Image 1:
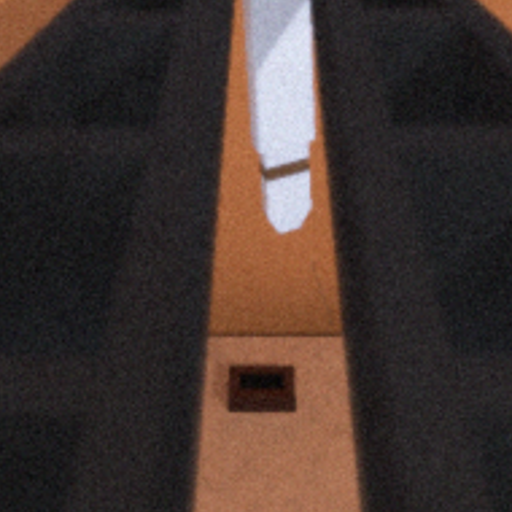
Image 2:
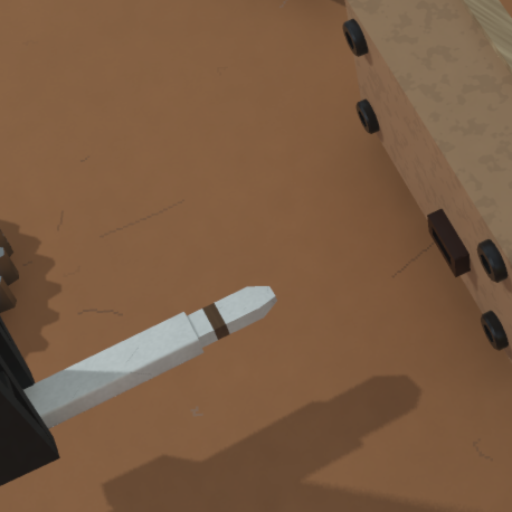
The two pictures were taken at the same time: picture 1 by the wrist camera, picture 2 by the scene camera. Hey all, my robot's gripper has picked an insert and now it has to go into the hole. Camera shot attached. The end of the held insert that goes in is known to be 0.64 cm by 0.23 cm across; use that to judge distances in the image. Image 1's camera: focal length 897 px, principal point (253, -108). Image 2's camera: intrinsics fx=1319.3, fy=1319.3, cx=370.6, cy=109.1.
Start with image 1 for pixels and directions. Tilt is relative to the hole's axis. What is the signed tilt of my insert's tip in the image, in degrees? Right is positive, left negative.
2°

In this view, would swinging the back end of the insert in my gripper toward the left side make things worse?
Yes

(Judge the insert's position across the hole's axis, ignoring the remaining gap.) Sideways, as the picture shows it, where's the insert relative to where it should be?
Too far right

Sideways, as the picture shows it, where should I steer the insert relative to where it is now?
Further left

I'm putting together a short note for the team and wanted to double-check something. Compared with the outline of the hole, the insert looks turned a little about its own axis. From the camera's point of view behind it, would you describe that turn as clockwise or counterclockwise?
Counterclockwise

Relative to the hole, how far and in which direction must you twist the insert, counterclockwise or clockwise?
Twist it 21° clockwise.

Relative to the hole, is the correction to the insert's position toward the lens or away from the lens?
Away from the lens

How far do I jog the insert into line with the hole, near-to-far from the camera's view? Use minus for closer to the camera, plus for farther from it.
+2.1 mm

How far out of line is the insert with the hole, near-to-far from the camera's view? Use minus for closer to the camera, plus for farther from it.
-2.1 mm
